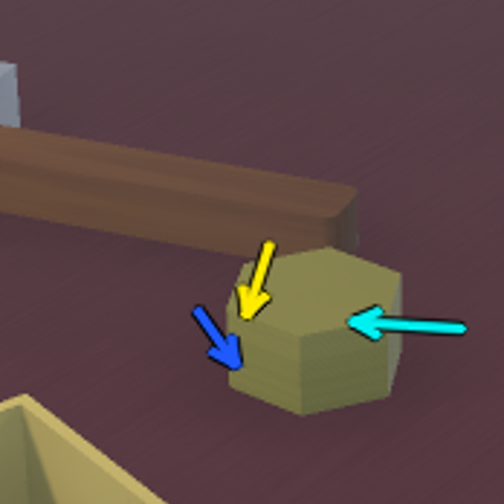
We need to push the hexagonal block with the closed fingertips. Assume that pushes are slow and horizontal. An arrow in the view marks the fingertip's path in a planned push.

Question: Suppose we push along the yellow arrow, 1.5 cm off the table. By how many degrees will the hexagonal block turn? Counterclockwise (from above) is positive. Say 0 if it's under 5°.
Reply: 26

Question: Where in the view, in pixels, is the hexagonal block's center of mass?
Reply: (315, 329)

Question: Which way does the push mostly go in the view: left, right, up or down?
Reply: down

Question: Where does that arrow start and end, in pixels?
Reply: From (269, 245) to (246, 314)
